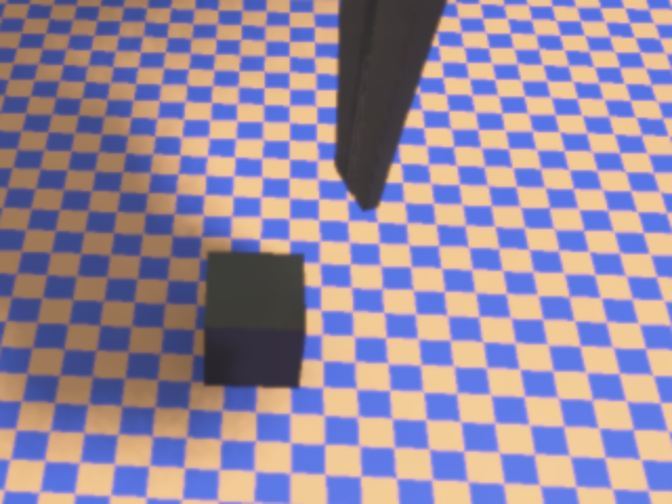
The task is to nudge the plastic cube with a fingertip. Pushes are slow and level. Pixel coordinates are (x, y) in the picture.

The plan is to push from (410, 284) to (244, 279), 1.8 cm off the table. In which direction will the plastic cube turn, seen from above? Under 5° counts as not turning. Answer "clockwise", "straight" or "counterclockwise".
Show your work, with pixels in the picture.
In the picture, it goes mostly left.
The center of mass is at (253, 320). Projected to the push's height, it's at (254, 308).
The push's line passes above the center of mass.
Pushing left, above the center of mass, turns it counterclockwise.
Answer: counterclockwise
